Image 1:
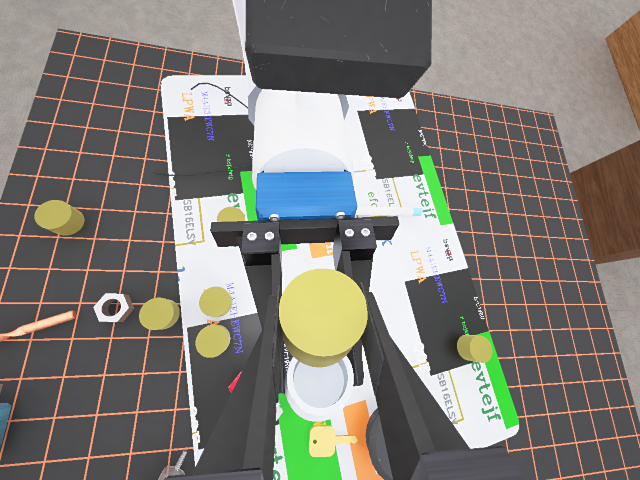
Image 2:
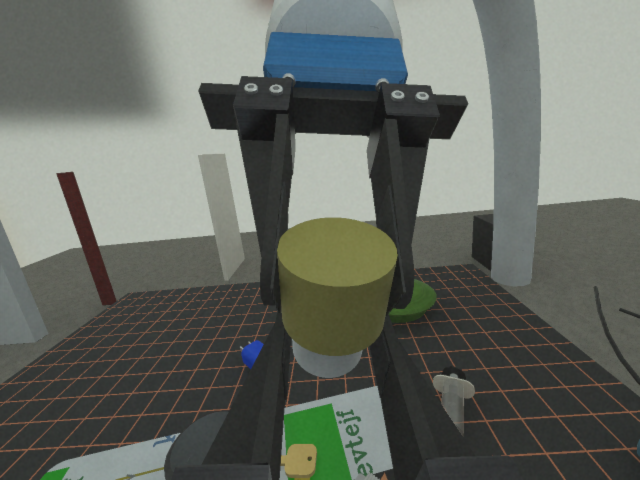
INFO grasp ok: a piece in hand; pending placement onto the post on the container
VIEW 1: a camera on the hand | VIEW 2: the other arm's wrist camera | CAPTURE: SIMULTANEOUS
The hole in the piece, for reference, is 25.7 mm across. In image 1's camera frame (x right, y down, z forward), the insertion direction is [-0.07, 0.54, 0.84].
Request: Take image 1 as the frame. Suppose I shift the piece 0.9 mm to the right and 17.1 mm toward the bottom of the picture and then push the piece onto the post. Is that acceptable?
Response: Yes. It's already straight, so go ahead.
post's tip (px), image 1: [320, 376]
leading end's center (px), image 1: [319, 327]
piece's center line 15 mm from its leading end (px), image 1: [321, 316]
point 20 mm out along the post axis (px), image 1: [324, 367]
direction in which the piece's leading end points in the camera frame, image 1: [-0.08, 0.54, 0.84]
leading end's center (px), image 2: [333, 311]
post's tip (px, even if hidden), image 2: [331, 279]
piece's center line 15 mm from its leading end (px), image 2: [335, 271]
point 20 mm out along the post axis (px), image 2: [334, 230]
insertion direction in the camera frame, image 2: [-0.03, 0.84, 0.54]
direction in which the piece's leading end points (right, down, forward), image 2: [-0.03, 0.85, 0.53]
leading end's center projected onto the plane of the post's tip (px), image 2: [332, 318]
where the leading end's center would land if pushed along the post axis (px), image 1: [318, 329]

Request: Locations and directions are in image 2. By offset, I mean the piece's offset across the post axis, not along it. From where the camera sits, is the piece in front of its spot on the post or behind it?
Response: in front

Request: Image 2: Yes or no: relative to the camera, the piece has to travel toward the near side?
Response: No
